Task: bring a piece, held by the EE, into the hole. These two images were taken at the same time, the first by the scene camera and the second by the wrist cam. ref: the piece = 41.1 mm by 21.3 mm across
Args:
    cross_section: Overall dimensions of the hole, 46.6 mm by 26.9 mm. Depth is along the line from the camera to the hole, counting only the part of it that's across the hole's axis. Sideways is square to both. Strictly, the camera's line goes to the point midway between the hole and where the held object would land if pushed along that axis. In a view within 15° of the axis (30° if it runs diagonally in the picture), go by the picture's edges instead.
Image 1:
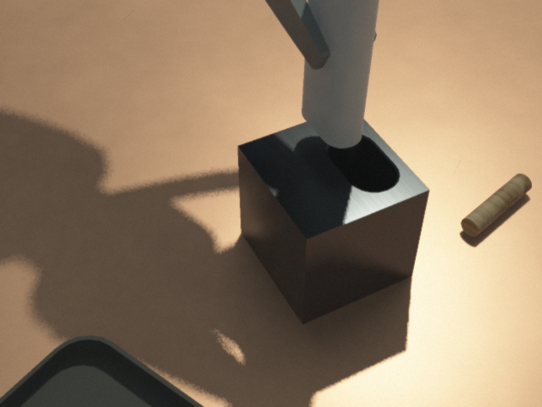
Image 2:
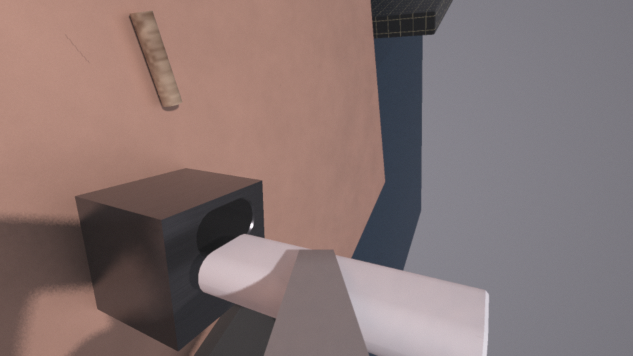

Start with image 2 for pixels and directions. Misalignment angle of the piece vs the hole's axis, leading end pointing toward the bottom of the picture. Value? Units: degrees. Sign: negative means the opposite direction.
1
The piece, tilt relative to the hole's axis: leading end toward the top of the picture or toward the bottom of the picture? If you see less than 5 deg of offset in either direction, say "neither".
neither
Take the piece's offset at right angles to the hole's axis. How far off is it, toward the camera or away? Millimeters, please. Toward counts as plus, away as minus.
+10.2 mm
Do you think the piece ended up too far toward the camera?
Yes
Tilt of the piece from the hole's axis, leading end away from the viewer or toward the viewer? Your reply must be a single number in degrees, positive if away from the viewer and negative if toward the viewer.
1
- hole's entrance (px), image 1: (362, 161)
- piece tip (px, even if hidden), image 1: (330, 125)
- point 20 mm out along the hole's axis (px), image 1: (365, 133)
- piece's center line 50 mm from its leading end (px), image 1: (338, 46)
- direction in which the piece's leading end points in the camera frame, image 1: [-0.02, 0.70, 0.71]
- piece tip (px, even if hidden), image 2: (227, 261)
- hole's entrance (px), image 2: (228, 226)
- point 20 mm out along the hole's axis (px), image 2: (256, 233)
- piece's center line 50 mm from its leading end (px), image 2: (311, 285)
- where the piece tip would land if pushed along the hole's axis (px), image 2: (206, 254)
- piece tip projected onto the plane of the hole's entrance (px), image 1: (329, 146)
